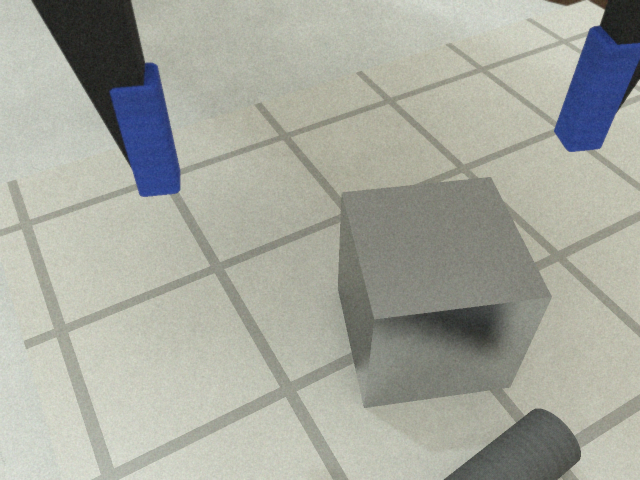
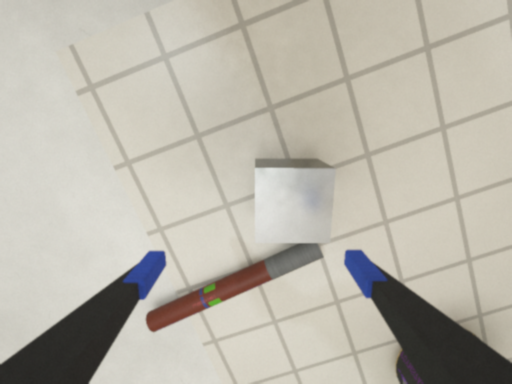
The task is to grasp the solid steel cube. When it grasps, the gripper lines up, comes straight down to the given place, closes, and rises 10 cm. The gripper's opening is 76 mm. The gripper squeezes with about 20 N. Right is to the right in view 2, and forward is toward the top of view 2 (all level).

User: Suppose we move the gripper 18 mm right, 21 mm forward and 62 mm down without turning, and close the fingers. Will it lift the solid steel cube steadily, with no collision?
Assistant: Yes

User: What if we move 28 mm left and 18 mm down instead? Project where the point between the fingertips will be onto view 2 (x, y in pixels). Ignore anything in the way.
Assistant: [197, 240]

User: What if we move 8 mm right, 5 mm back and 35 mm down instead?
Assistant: [270, 235]
